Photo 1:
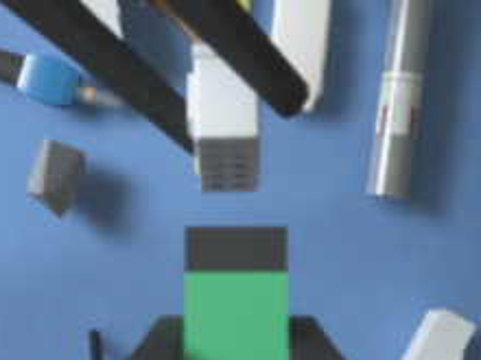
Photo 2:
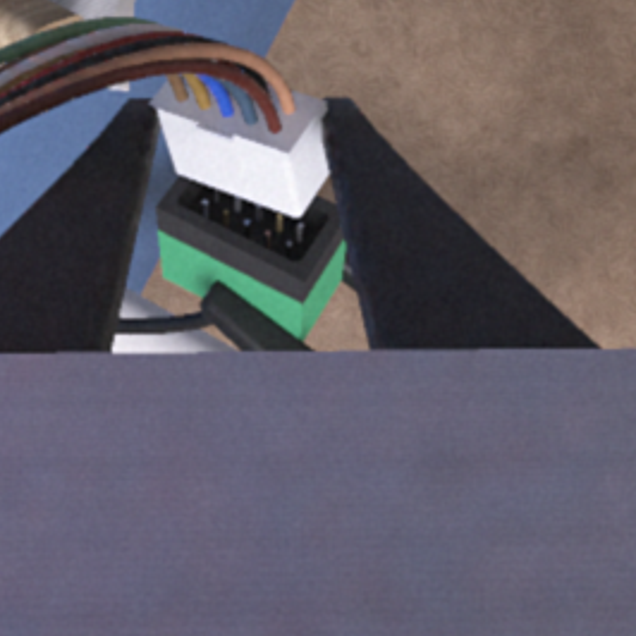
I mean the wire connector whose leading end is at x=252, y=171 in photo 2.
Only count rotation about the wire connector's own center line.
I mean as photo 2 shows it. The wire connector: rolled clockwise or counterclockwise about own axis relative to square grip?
Clockwise

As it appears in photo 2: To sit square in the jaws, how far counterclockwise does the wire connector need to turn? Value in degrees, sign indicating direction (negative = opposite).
31.5

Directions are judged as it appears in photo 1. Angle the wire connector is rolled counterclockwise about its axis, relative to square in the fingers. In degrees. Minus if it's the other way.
31.5
